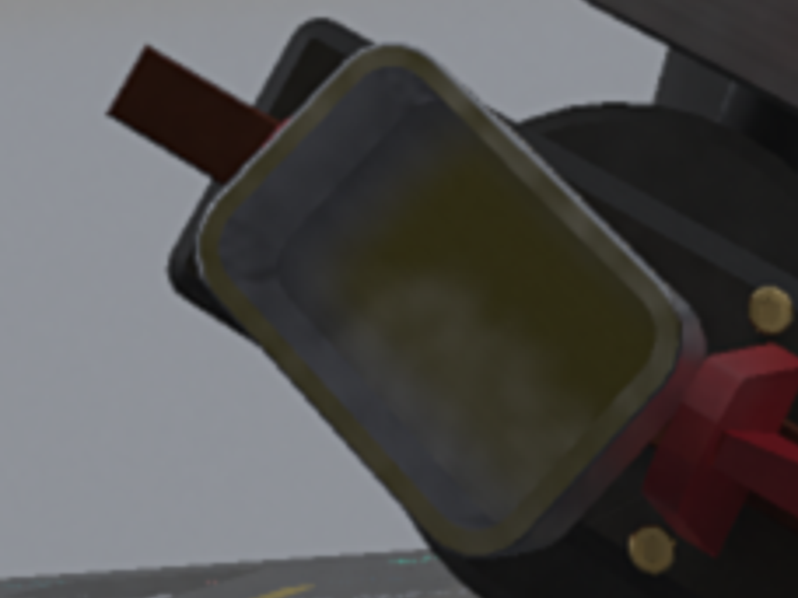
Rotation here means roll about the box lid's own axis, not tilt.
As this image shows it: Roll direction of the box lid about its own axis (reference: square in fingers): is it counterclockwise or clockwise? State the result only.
Clockwise
